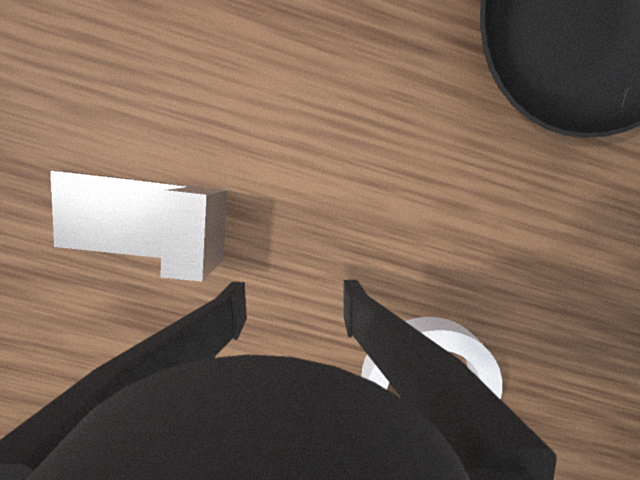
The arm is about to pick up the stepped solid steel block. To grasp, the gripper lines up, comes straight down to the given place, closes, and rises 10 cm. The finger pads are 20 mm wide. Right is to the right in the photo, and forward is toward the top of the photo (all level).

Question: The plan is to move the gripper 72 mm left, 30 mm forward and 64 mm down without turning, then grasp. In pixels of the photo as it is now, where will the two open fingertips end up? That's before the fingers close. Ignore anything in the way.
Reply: (155, 222) and (229, 221)

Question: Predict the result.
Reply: It's held firmly, and lifts cleanly.

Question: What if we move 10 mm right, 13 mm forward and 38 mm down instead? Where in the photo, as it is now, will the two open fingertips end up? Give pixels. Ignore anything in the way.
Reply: (273, 257) and (354, 256)

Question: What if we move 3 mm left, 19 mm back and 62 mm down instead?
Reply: (259, 291) and (330, 290)

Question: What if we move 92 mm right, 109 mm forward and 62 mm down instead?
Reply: (403, 100) and (480, 99)

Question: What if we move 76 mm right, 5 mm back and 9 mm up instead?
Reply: (396, 315) and (496, 313)
